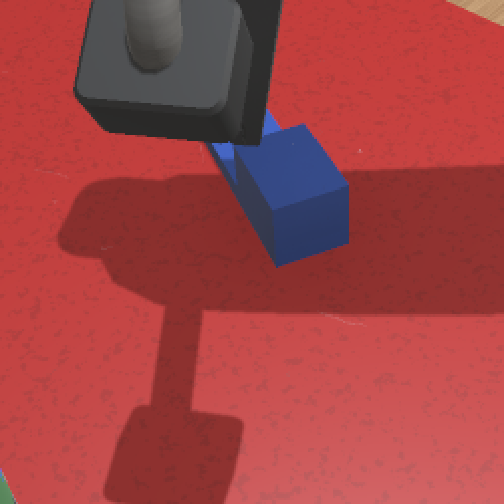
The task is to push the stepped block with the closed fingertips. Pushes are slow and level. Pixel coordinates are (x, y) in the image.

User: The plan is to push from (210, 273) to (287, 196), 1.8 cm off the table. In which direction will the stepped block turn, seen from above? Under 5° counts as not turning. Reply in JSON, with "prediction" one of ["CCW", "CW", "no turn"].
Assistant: {"prediction": "CCW"}
